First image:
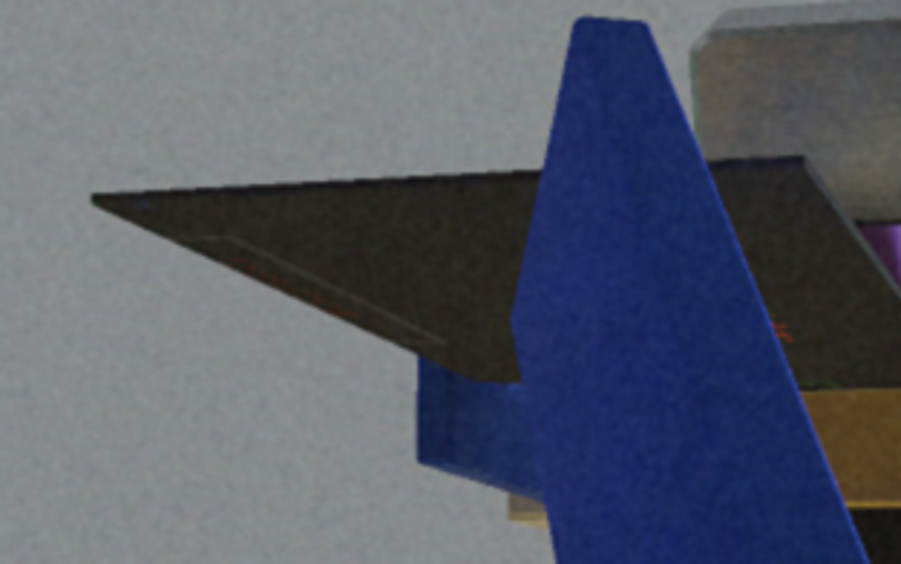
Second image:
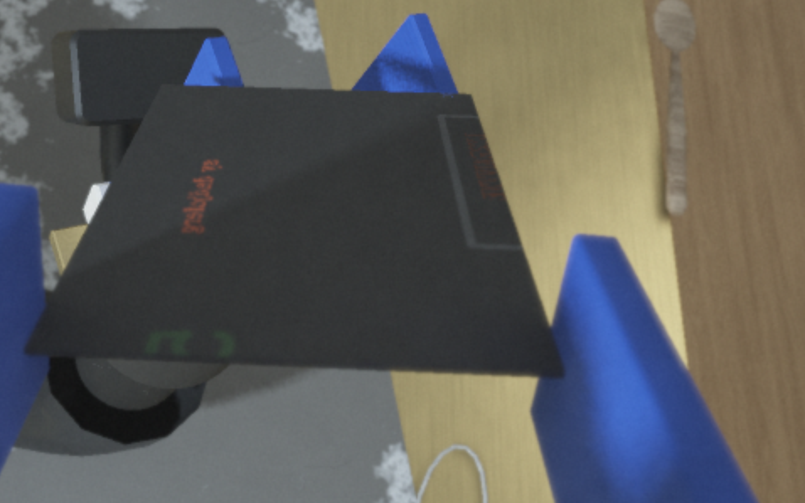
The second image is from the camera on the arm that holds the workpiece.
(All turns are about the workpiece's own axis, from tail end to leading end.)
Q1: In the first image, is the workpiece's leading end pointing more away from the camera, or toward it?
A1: Toward
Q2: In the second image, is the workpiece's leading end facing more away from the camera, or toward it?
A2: Away
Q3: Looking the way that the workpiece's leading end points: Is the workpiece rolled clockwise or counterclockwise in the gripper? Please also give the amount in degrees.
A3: 3 deg counterclockwise
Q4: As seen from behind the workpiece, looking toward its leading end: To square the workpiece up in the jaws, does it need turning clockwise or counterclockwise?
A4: Clockwise
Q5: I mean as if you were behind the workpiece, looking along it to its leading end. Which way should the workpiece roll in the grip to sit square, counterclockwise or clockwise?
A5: Clockwise
